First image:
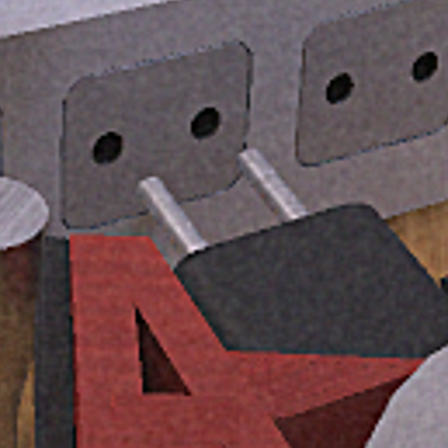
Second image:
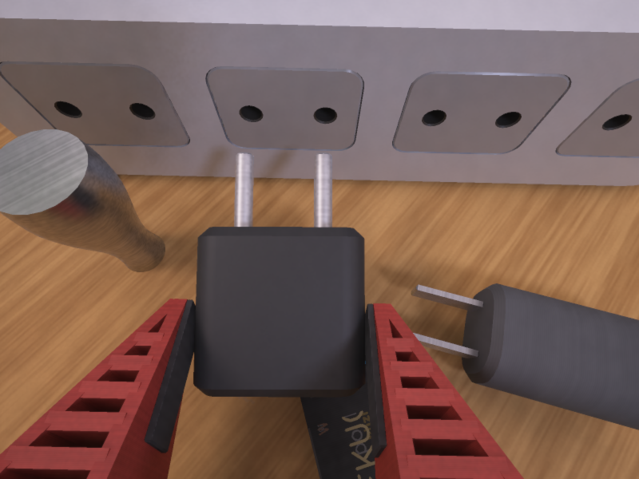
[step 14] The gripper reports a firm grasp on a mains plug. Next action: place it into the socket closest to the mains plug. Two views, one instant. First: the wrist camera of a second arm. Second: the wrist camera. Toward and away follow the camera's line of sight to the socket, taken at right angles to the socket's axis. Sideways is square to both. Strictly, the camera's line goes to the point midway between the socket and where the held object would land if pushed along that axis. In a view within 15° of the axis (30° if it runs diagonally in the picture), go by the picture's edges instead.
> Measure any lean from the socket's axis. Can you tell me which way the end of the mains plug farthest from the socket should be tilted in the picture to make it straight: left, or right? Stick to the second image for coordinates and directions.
Left
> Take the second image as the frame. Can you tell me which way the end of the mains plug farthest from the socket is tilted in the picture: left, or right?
Right
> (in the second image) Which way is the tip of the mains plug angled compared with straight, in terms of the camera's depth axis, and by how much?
Toward the camera, 17°
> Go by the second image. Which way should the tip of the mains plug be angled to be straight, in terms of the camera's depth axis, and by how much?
Away from the camera, 17°
